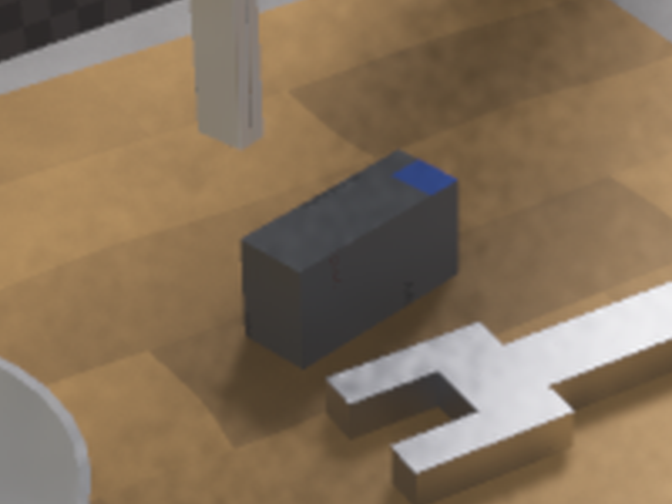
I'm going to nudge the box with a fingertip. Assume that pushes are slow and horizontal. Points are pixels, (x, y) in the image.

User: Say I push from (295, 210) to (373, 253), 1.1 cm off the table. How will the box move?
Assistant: It slides, and turns clockwise by about 25° (seen from above).
